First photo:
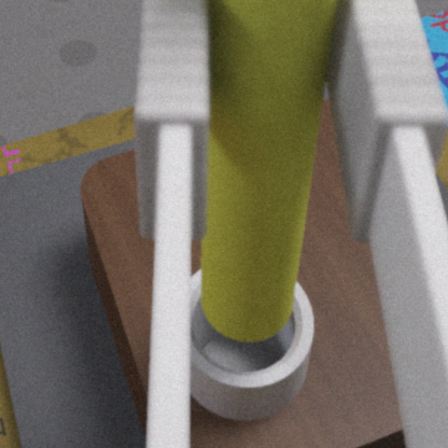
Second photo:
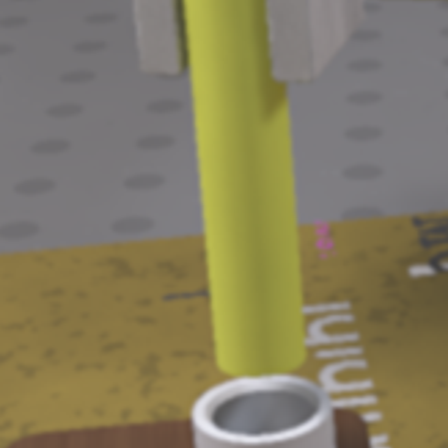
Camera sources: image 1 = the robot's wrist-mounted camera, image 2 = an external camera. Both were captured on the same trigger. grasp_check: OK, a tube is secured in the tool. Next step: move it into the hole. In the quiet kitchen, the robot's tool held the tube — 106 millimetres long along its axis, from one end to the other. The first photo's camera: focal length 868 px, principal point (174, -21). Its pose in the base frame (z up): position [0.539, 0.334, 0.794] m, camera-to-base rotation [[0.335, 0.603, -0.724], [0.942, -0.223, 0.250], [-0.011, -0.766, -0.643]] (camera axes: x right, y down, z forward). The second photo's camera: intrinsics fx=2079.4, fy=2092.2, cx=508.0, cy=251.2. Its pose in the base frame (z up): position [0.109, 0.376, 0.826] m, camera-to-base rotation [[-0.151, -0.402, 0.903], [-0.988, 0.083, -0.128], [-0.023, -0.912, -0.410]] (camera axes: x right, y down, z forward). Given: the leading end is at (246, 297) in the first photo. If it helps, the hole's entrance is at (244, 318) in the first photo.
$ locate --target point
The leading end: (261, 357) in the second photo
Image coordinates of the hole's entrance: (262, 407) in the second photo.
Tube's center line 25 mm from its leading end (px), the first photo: (253, 216)
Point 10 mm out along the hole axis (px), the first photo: (246, 290)
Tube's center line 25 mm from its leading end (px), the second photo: (251, 236)
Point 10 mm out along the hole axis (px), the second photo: (258, 360)
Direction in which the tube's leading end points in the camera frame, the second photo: [0.02, 0.91, 0.41]
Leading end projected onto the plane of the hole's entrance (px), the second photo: (265, 404)
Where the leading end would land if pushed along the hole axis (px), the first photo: (244, 325)

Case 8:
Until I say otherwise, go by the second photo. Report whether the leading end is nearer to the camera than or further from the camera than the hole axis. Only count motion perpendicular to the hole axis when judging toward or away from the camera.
Further

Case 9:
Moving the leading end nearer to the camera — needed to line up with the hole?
Yes
